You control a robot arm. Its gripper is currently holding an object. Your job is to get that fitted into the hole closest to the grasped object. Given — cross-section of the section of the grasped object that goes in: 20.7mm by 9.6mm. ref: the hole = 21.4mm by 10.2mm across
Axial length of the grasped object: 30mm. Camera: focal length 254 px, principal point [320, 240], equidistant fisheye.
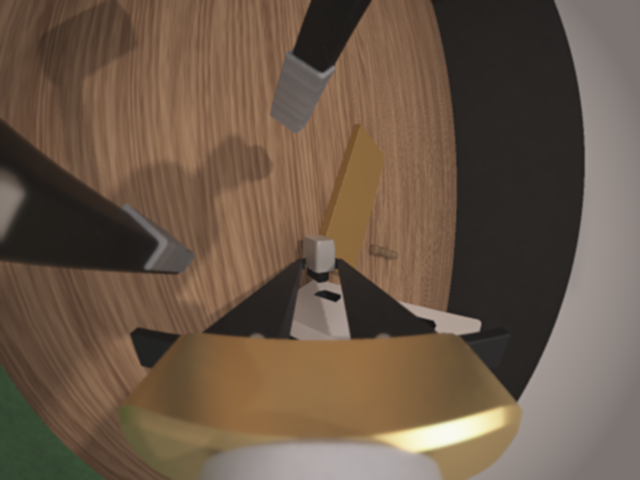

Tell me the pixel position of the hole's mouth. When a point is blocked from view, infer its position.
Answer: [328, 295]
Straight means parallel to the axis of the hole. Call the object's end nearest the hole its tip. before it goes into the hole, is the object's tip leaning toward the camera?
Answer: yes
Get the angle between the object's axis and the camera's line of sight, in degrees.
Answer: 71
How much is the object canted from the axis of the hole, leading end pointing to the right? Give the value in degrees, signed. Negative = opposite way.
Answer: -7
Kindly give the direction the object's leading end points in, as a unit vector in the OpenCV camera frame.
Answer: [0.00, 0.98, 0.19]
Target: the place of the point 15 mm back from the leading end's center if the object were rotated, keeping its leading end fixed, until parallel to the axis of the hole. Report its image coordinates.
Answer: [315, 259]
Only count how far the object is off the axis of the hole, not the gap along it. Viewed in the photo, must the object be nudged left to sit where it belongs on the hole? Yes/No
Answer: No
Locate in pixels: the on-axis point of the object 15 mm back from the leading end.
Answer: [318, 258]
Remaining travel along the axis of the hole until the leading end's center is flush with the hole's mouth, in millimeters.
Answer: 13.3 mm
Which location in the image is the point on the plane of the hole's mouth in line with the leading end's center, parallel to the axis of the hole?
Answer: [320, 293]
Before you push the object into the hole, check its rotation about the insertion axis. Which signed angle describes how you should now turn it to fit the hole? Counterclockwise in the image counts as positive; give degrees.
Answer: +24°
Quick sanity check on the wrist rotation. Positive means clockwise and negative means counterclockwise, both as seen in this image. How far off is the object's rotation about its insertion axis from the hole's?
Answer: 24°
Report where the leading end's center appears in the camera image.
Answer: [318, 278]
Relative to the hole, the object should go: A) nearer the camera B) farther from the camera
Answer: A
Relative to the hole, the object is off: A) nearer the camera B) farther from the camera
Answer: B
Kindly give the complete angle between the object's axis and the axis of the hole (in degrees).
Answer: 11
